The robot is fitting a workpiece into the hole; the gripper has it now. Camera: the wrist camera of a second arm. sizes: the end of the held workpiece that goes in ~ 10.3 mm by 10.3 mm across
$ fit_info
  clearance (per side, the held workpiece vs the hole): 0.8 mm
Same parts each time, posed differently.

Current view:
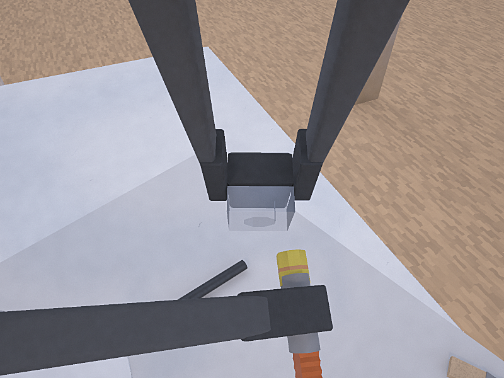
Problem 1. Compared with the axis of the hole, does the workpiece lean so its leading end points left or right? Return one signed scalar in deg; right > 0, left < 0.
-6
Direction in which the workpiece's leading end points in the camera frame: [-0.11, -0.93, 0.34]

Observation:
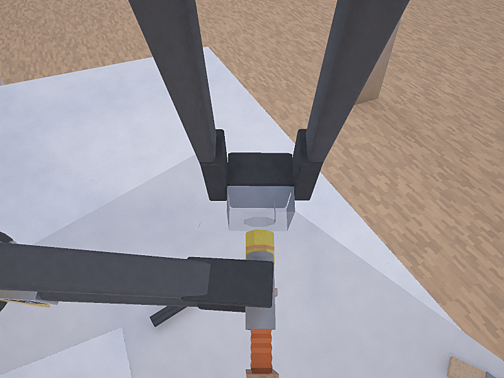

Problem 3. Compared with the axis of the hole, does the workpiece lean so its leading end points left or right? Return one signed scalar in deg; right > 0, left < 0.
0
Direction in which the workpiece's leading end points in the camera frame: [0.00, -0.92, 0.40]

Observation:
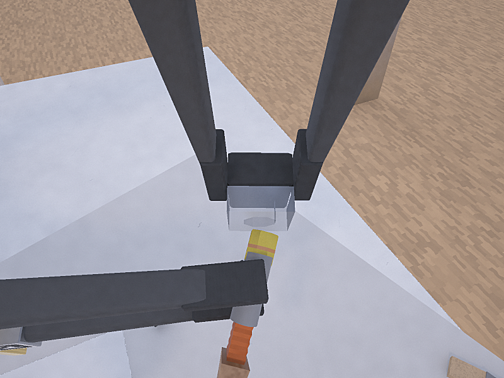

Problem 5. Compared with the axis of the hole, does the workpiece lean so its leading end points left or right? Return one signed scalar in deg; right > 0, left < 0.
15
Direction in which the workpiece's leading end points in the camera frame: [0.24, -0.95, 0.21]

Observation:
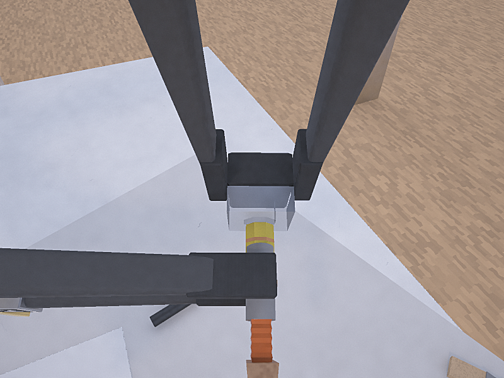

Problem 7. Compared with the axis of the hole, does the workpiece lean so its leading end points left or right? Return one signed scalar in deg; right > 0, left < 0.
0
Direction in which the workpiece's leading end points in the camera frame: [0.00, -0.92, 0.40]
